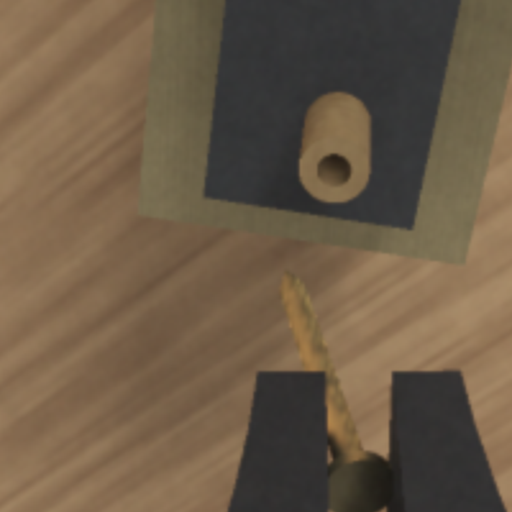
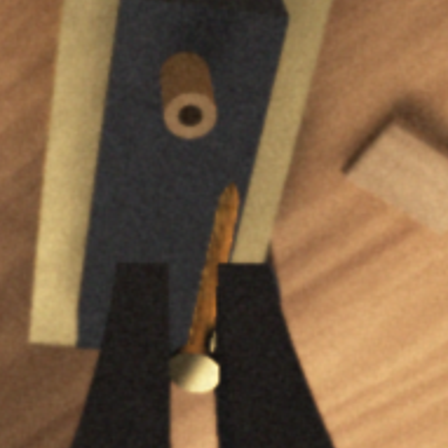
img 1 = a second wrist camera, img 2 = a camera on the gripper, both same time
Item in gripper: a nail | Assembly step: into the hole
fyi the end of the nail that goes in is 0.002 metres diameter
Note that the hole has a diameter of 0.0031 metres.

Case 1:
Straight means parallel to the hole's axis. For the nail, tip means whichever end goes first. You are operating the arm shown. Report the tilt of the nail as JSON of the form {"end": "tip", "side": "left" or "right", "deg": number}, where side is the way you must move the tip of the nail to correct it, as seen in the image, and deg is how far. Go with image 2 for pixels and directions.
{"end": "tip", "side": "left", "deg": 12}
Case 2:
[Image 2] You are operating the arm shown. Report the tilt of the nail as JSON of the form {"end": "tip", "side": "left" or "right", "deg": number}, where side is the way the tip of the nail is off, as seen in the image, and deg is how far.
{"end": "tip", "side": "right", "deg": 12}
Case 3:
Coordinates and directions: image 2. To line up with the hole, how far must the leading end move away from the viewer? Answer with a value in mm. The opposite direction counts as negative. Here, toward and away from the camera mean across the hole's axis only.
+1
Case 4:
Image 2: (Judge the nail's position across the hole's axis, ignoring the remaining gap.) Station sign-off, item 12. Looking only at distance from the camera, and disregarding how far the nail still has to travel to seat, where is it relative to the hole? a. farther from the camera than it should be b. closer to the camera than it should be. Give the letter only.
b
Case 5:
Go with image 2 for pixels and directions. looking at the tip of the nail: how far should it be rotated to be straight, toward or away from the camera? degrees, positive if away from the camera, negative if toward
-2°
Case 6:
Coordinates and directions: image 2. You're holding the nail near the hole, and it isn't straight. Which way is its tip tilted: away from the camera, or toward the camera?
away
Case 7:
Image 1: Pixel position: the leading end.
x=286, y=272
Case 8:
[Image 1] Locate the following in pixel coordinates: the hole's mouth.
x=334, y=170
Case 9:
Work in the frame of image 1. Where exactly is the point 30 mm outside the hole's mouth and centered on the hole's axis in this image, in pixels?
x=321, y=348
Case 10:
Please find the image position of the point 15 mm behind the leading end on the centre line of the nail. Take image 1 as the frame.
x=320, y=374
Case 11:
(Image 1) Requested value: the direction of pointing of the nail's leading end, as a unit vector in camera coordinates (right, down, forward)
[-0.19, -0.55, 0.81]
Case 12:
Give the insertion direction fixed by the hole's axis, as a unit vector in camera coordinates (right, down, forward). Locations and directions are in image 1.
[0.03, -0.56, 0.83]
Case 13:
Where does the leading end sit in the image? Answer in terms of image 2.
x=232, y=183
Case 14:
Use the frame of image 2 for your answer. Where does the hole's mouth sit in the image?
x=190, y=115
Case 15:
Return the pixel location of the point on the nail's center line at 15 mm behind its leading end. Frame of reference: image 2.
x=214, y=272
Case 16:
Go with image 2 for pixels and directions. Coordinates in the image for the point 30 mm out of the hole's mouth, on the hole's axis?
x=212, y=277
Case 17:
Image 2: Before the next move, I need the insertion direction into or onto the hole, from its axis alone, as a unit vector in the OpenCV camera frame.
[-0.06, -0.65, 0.76]
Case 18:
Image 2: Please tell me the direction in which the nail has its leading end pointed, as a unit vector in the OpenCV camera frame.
[0.16, -0.64, 0.75]
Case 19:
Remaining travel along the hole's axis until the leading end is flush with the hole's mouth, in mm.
16 mm
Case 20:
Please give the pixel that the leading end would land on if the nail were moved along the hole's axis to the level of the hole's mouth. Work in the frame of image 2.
x=218, y=105
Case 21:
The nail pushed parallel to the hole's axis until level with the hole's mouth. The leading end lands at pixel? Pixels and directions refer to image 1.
x=297, y=184
